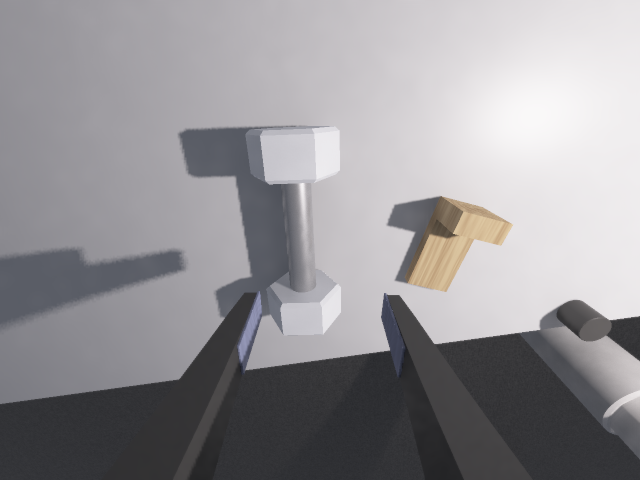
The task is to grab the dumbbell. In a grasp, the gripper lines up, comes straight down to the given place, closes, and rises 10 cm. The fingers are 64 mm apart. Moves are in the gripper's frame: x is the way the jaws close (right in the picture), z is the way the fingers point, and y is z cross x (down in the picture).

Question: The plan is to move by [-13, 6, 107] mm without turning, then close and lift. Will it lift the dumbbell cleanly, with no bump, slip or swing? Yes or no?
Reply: Yes

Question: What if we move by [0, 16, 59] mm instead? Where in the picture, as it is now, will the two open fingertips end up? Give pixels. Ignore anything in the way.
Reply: [279, 273] and [365, 274]

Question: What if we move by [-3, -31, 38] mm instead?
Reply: [265, 223] and [371, 225]

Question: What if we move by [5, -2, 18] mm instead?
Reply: [275, 281] and [385, 283]

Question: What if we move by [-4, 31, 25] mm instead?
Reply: [266, 319] and [364, 321]

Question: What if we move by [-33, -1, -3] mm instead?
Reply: [196, 304] and [319, 306]

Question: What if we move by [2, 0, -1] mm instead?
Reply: [265, 304] and [387, 306]

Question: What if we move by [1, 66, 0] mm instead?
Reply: [271, 389] and [373, 391]

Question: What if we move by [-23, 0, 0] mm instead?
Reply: [217, 302] and [338, 304]
